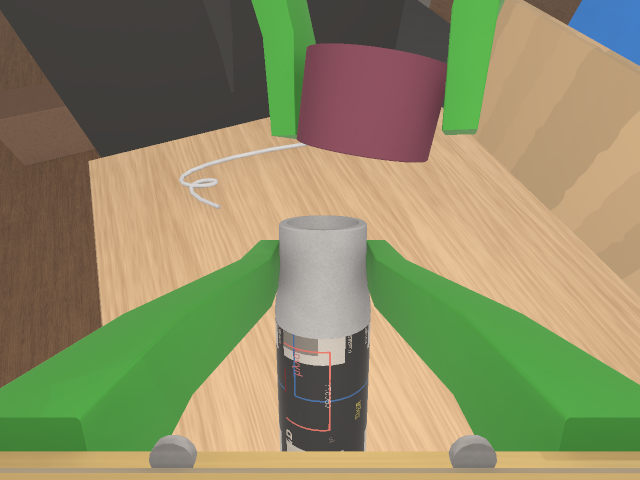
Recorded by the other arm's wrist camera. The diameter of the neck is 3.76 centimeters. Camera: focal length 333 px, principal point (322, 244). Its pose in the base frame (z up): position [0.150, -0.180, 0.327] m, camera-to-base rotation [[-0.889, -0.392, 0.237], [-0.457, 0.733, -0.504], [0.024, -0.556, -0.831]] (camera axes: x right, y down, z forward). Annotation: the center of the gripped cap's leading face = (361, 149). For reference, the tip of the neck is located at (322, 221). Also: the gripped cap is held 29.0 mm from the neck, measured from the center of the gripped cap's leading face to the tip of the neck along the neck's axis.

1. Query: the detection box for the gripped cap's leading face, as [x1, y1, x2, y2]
[296, 137, 426, 162]
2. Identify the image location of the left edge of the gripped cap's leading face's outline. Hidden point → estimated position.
(297, 139)
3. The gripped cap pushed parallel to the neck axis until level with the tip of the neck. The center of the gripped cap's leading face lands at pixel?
(359, 236)
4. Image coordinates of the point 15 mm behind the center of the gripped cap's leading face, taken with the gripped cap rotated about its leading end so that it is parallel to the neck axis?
(362, 99)
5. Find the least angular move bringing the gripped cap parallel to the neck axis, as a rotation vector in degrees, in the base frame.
[5, 9, 5]
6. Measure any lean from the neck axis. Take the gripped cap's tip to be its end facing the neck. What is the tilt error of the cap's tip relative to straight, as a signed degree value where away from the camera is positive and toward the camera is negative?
+8°
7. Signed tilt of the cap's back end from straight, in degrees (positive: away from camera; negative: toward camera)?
-8°
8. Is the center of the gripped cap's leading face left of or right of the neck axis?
Right
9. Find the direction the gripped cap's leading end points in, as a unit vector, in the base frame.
[-0.14, 0.55, -0.83]
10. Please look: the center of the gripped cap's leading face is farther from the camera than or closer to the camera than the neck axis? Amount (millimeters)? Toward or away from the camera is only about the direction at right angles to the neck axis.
Hard to tell from this view: probably between 30 mm closer and 20 mm closer. I'd look again from closer, or from another side.
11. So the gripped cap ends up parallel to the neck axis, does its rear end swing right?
No
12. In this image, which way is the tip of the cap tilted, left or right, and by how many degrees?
Left, 9 degrees
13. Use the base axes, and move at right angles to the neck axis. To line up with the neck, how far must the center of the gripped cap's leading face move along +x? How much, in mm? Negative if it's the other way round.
20
